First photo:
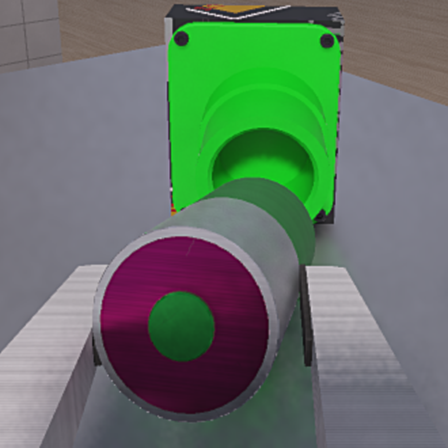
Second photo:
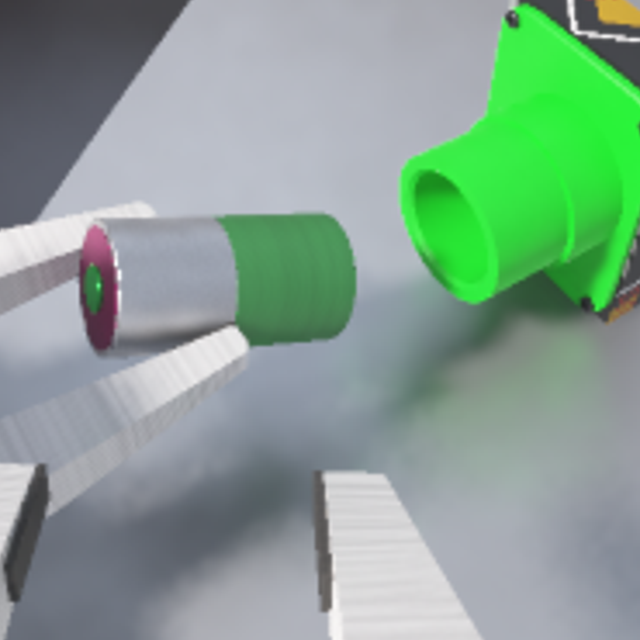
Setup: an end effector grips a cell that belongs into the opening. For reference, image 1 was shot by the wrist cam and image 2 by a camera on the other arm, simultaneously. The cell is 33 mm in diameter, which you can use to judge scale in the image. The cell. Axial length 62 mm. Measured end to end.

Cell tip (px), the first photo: (253, 239)
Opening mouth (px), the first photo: (263, 179)
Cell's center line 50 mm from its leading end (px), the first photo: (200, 302)
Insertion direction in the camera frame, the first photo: [-0.02, -0.30, 0.95]
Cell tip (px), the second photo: (324, 276)
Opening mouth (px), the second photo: (446, 229)
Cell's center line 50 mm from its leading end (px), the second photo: (141, 286)
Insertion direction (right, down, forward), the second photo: [0.85, -0.36, 0.37]
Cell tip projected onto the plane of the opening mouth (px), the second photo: (442, 219)
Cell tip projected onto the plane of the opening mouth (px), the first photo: (256, 172)
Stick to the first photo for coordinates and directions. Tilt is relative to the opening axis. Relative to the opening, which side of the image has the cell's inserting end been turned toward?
Right
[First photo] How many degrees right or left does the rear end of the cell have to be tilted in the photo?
11° right.
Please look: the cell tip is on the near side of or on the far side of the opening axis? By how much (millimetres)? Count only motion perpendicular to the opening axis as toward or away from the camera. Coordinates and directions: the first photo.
Near side, 2.3 mm
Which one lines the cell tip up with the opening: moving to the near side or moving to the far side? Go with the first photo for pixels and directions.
Far side
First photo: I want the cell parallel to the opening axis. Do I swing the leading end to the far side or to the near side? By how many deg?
Near side, 19°
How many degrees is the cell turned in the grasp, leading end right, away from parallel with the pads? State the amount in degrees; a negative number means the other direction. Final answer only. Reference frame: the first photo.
10
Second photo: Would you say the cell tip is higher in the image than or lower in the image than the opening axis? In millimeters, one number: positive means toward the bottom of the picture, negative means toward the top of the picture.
-3.2
